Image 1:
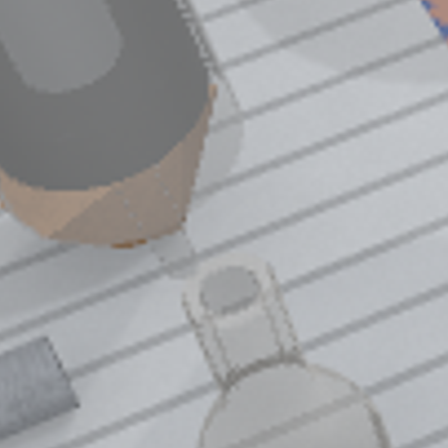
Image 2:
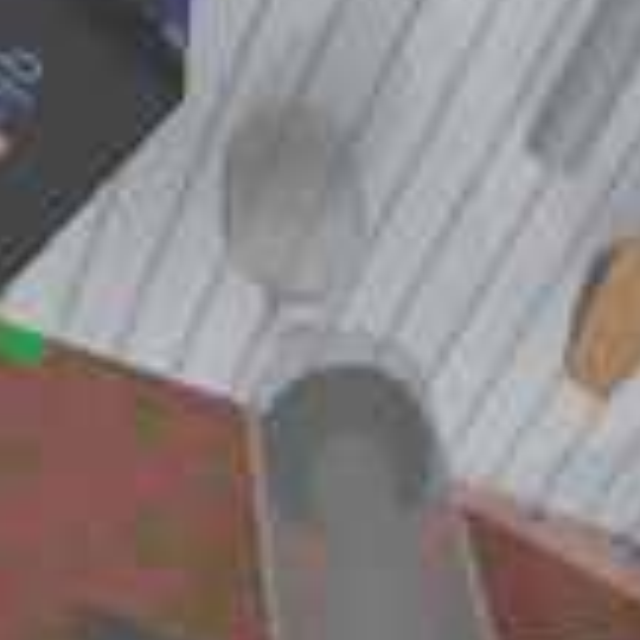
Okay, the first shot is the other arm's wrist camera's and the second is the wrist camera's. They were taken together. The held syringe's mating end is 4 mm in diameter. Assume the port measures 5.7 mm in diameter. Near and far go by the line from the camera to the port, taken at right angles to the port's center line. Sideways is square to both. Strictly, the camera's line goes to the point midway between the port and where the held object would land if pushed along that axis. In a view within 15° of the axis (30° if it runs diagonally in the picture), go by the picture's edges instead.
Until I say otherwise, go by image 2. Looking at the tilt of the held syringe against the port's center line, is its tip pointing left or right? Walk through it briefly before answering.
Tip at (324, 338)
50 mm back along its center line: (371, 587)
If it were straight, that would be at (342, 603)
The difference has a component of 29.8 px right
At about 9.65 px/mm, that's 29.8 / 9.65 = 3.1 mm
Its back end leans asin(3.1 / 50) = 4° that way, so its tip points left
So: left
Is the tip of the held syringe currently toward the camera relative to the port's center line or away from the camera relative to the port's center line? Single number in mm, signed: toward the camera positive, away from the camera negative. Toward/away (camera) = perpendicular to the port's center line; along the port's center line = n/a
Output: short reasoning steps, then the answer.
Image 2: tip at (324, 338), port at (299, 338)
Image 1: tip at (183, 266), port at (229, 289)
Let g be the gap along the axis, d the offset away from image 2's camera, and s the offset to the right in image 2
s ≈ 3.2 mm
In image 2 it looks 0.1 mm out along the axis: 0.54 g + 0.84 d - 0.01 s = 0.1
In image 1 it looks -3.1 mm across the axis (right is positive): 0.87 d - 0.5 s = -3.1
Solving: g = 2.9 mm, d = -1.7 mm
So: +1.7
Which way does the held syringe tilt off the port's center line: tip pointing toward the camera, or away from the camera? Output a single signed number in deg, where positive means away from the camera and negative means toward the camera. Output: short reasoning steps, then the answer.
Tip at (324, 338)
50 mm back along its center line: (371, 587)
If it were straight, that would be at (342, 603)
The difference has a component of 14.3 px toward the camera
At about 7.18 px/mm, that's 14.3 / 7.18 = 2.0 mm
Its back end leans asin(2.0 / 50) = 2° that way, so its tip points away from the camera
So: +2
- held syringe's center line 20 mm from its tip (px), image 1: (106, 121)
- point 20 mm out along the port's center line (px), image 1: (173, 148)
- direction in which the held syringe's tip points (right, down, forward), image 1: [0.11, 0.57, 0.81]
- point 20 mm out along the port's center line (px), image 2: (303, 430)
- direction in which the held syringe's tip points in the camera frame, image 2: [-0.12, -0.66, 0.74]
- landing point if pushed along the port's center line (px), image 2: (323, 325)
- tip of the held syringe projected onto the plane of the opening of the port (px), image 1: (191, 286)
